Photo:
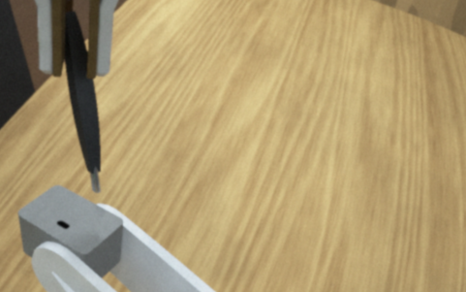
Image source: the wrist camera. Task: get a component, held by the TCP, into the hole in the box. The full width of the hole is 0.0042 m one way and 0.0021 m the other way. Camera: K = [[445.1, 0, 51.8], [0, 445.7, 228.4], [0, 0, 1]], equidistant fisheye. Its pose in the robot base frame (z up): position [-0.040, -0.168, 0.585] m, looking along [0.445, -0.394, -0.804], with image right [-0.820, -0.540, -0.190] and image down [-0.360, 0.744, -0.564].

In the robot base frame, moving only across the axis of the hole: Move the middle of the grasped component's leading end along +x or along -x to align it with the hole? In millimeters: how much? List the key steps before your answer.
Move right ≈ -9.4 mm, along [-0.84, -0.53, -0.13]
Move to the far side ≈ -0.1 mm, along [0.54, -0.82, -0.20]
x: -9.4 × -0.84 + -0.1 × 0.54 = 7.8 mm
Answer: 7.8 mm +x
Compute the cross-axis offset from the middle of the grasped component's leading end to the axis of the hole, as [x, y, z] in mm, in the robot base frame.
[7.8, 5.1, 1.2]
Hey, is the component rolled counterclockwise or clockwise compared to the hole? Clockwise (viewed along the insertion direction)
clockwise
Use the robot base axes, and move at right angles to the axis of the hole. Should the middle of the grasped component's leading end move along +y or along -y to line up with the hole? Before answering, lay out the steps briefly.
Move right ≈ -9.4 mm, along [-0.84, -0.53, -0.13]
Move to the far side ≈ -0.1 mm, along [0.54, -0.82, -0.20]
y: -9.4 × -0.53 + -0.1 × -0.82 = 5.1 mm
Answer: +y
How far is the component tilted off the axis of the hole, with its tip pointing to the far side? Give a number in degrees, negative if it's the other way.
-21
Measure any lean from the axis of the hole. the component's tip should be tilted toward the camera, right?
no
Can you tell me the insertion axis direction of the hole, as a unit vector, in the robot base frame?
[0.00, 0.24, -0.97]
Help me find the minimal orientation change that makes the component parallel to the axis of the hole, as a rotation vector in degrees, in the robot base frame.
[-14, -17, -4]
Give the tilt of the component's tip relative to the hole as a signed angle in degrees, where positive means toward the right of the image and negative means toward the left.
+7°
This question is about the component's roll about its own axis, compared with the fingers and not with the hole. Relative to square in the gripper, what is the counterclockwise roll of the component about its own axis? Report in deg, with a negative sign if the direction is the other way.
+20
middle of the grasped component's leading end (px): x=96, y=191
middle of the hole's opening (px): x=63, y=224
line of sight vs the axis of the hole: 47°
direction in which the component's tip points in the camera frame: [0.17, 0.92, 0.37]
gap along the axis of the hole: 11.9 mm
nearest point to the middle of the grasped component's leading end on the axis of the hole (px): x=61, y=192
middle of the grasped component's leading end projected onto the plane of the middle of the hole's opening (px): x=96, y=223
